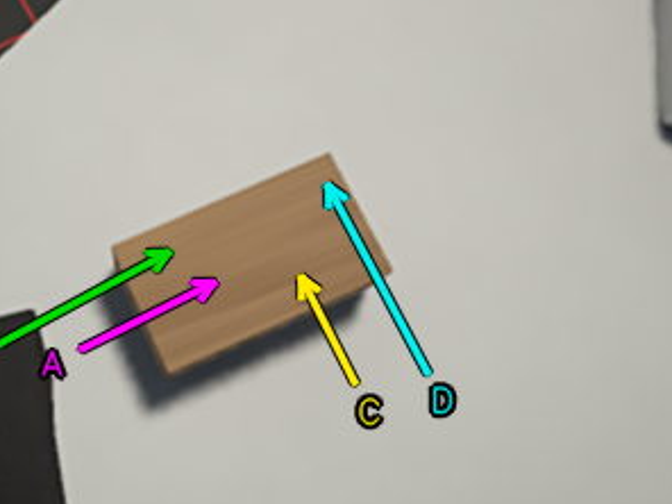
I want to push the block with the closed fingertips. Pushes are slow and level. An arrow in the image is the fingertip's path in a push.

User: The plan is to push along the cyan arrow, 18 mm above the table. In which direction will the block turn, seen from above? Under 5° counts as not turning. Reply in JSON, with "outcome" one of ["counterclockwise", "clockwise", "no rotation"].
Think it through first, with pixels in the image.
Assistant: The push goes from (427, 372) to (328, 186).
In the image, it goes mostly up.
The center of mass is at (245, 268). Projected to the push's height, it's at (248, 264).
The push's line passes right of the center of mass.
Pushing up, right of the center of mass, turns it counterclockwise.
Answer: {"outcome": "counterclockwise"}
